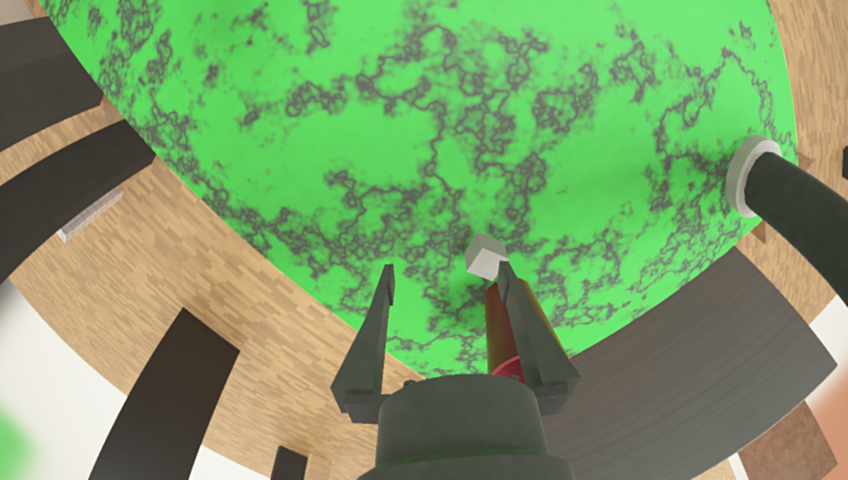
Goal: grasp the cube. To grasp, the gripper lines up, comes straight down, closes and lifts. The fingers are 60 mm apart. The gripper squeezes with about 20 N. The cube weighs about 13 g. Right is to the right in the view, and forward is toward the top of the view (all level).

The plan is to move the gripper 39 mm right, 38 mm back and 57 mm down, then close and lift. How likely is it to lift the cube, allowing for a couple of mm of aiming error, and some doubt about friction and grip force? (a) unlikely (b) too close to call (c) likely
b

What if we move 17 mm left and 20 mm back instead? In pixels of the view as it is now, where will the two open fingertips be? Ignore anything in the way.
(369, 298) and (467, 296)

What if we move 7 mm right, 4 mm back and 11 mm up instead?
(406, 291) and (512, 288)
